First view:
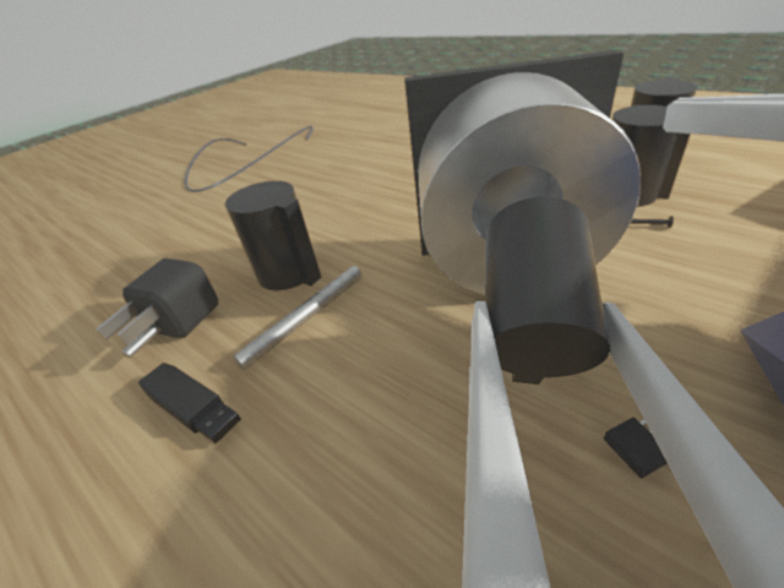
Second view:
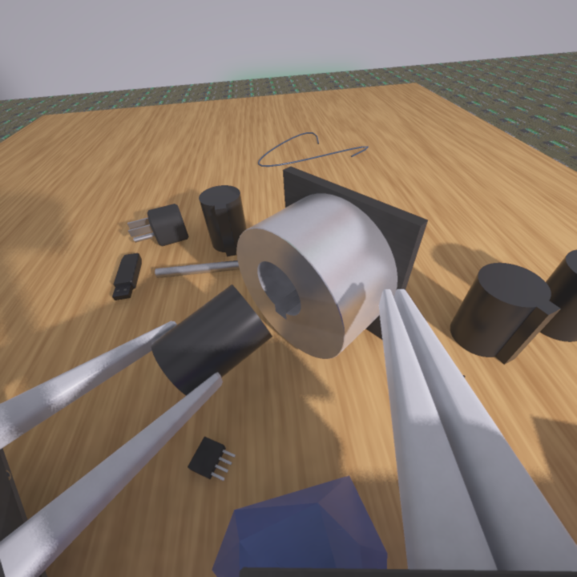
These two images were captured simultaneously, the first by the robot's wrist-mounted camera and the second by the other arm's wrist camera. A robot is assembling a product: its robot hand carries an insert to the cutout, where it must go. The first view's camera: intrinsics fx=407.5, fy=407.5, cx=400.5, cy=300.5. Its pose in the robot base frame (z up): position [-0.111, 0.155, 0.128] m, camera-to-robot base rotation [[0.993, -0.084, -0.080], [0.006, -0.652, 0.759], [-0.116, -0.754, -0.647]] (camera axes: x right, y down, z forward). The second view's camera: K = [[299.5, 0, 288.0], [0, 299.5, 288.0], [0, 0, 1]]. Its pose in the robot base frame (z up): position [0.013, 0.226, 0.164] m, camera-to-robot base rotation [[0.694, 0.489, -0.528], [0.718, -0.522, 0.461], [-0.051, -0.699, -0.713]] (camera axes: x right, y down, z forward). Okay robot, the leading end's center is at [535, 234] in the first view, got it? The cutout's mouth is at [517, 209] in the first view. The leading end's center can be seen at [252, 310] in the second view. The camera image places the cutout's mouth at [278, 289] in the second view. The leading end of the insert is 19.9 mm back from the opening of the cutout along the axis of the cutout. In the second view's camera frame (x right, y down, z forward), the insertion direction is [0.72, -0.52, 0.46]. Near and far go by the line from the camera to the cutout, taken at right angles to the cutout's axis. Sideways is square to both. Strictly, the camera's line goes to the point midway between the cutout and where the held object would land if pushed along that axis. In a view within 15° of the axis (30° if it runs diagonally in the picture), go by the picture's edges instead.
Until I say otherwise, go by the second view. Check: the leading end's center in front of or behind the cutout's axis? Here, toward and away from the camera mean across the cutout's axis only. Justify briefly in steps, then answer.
The second view: leading end at [252, 310], cutout at [278, 289]
The first view: leading end at [535, 234], cutout at [517, 209]
Let g be the gap along the axis, d the offset away from the second view's camera, and s the offset downward in the second view
s ≈ 1.2 mm
In the second view it looks 17.0 mm out along the axis: 0.9 g + 0.43 d = 17.0
In the first view it looks 2.4 mm across the axis (right is positive): -0.87 d + 0.49 s = 2.4
Solving: g = 19.9 mm, d = -2.1 mm
=> in front

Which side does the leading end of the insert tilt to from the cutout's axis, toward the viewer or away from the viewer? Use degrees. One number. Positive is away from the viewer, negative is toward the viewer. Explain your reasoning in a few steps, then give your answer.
If it were straight, the insert would be seen about 71° from end-on
It's seen about 88° from end-on
Its rear end leans 88 - 71 = 17° away from the viewer, so its leading end points toward the viewer
=> -17

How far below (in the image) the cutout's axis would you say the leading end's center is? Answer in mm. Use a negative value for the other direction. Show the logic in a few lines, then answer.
Leading end at [252, 310], cutout at [278, 289]
Gap along the axis ≈ 19.9 mm
Pushed straight in, it lands at [280, 290]
Its miss has a component of 2.1 px toward the bottom of the picture
Scale that way ≈ 1.85 px/mm
Offset = 2.1 / 1.85 = 1.1 mm
=> 1.1

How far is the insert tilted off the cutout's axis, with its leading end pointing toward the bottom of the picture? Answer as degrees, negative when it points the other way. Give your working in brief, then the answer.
Leading end at [252, 310]
30 mm back along its center line: [203, 348]
If it were straight, that would be at [201, 346]
The difference has a component of 2.3 px toward the bottom of the picture
At about 2.11 px/mm, that's 2.3 / 2.11 = 1.1 mm
Its rear end leans asin(1.1 / 30) = 2° that way, so its leading end points toward the top of the picture
=> -2

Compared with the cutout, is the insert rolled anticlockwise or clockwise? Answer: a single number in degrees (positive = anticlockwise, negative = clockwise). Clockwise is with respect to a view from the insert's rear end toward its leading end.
-7

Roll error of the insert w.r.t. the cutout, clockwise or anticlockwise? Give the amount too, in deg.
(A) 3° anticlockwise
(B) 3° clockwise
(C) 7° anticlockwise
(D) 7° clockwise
D
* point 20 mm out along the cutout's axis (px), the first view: [529, 237]
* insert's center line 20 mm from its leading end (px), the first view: [539, 280]
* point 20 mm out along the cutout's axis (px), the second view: [249, 309]
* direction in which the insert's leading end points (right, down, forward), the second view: [0.78, -0.60, 0.18]
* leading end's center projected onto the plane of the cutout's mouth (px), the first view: [523, 206]

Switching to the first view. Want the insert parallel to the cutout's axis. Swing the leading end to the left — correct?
yes

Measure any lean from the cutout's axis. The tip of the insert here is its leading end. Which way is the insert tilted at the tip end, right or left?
Right
